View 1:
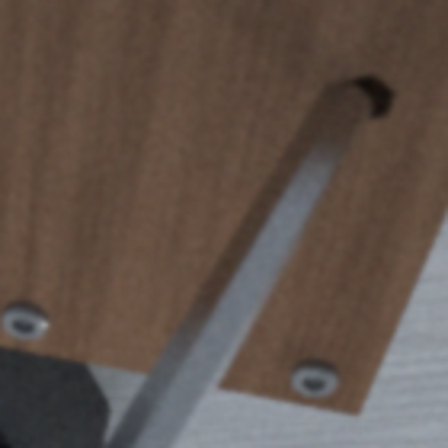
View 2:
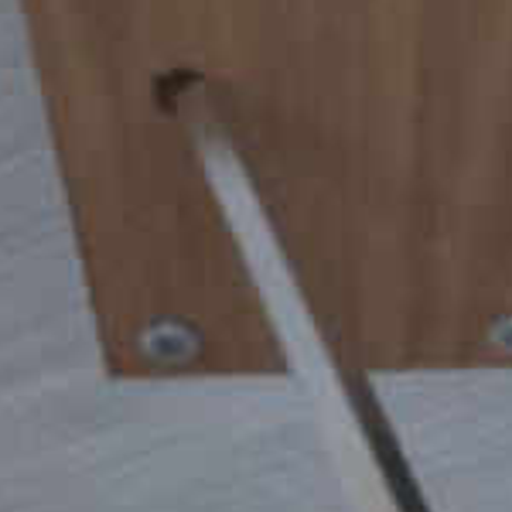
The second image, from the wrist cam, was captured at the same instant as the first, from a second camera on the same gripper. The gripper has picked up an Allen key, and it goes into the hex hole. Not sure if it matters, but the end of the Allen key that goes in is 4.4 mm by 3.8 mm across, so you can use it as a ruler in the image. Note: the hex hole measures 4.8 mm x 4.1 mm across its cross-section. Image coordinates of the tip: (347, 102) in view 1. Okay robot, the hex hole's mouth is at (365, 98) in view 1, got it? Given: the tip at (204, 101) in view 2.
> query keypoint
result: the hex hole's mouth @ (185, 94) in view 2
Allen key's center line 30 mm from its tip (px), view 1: (174, 395)
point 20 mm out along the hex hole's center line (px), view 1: (338, 312)
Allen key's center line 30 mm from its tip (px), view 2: (364, 453)
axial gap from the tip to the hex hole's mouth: 0.6 mm
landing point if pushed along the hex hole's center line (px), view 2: (204, 93)
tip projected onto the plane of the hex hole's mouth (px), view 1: (348, 96)
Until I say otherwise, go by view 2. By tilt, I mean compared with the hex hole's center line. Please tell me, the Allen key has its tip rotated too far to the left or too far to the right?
Too far to the left.
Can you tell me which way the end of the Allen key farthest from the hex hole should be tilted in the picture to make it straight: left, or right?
Left
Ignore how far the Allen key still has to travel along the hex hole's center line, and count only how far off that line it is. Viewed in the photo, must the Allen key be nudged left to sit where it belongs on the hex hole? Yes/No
Yes
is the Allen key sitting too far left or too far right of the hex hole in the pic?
too far right
